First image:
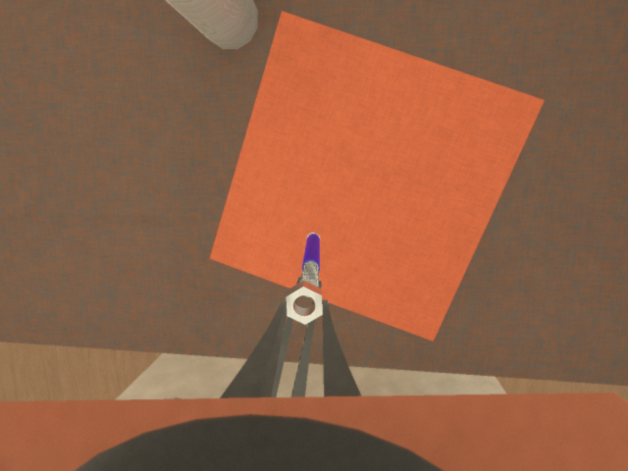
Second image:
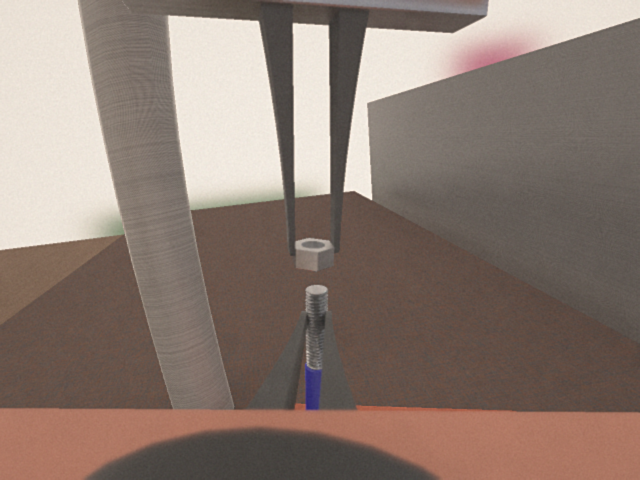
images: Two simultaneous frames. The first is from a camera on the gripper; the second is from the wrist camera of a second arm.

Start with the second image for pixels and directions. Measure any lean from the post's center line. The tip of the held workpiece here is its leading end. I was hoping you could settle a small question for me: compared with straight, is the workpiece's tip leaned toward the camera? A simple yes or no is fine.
No
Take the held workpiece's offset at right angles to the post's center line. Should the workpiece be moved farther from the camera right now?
Yes
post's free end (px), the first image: (309, 288)
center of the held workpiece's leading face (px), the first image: (304, 298)
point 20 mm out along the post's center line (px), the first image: (307, 303)
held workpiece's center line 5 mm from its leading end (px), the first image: (304, 302)
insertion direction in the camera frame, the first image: [0.01, -0.18, 0.98]
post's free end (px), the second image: (316, 288)
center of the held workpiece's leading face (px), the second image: (312, 263)
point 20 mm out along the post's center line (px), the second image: (316, 245)
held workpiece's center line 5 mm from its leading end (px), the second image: (312, 252)
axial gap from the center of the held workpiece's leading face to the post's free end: 12 mm
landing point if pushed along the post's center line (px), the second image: (312, 289)
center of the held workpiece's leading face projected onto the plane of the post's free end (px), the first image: (305, 289)
